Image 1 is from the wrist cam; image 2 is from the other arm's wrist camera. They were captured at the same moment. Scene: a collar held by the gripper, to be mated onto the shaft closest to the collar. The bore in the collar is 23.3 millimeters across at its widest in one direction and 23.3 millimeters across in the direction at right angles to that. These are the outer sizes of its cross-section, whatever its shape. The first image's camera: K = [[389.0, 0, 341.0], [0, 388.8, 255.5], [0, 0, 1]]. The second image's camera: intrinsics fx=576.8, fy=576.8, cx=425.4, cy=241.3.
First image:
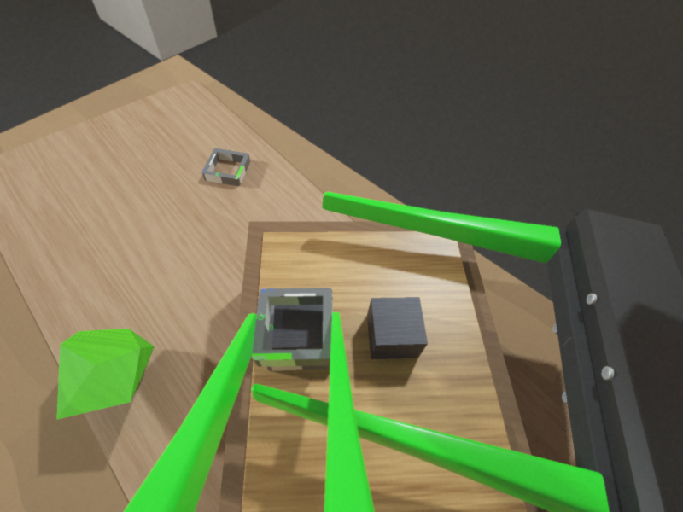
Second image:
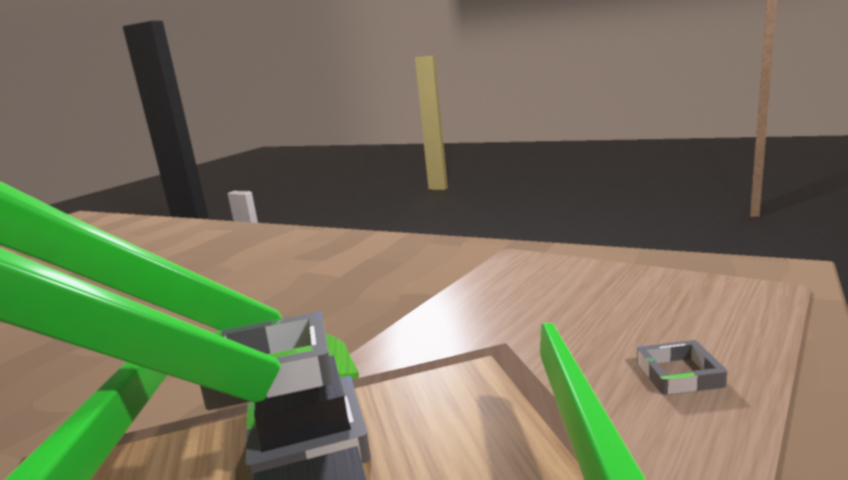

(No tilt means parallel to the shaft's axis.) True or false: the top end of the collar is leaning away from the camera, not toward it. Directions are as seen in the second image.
True
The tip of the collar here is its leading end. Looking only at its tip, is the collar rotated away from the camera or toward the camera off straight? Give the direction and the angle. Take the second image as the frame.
Toward the camera, 4°
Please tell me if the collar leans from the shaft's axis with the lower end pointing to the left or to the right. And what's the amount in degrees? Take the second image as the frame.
Left, 1 degree
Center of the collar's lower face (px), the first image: (296, 330)
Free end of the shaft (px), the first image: (299, 322)
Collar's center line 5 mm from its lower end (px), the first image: (294, 325)
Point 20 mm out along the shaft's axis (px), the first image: (297, 301)
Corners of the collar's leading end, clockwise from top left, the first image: (263, 298), (332, 296), (333, 365), (255, 367)
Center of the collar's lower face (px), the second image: (272, 370)
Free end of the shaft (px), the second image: (297, 383)
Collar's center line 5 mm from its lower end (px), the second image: (268, 353)
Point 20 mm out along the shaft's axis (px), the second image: (283, 317)
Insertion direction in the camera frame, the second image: [0.10, 0.94, 0.32]
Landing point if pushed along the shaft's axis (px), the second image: (275, 386)
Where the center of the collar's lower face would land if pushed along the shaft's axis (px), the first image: (296, 334)
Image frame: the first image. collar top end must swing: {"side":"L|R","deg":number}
{"side":"R","deg":4}
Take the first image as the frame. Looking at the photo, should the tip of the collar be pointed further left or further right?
It should be pointed further left.
